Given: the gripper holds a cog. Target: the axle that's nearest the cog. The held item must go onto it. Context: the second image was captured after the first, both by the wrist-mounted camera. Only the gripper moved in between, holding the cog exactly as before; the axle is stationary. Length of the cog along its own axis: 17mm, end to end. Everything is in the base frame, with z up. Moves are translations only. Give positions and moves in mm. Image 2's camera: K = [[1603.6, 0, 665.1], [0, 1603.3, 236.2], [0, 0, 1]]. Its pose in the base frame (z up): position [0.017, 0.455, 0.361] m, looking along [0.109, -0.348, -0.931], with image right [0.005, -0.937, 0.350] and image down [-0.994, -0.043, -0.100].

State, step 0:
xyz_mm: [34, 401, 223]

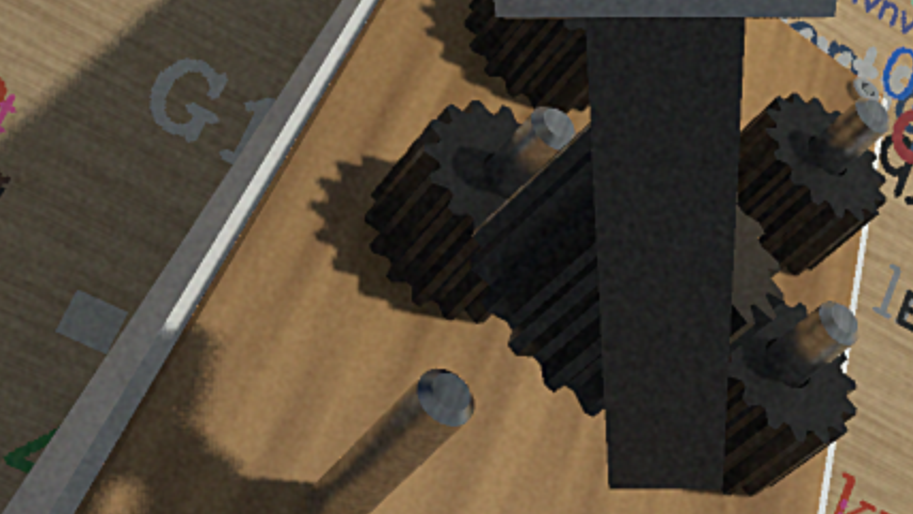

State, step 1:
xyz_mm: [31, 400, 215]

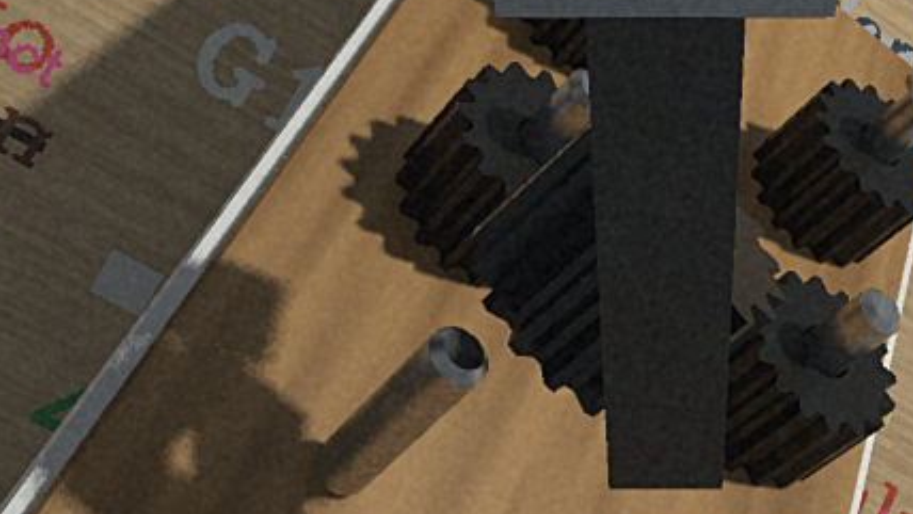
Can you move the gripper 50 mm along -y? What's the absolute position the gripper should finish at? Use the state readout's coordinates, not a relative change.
[31, 350, 215]
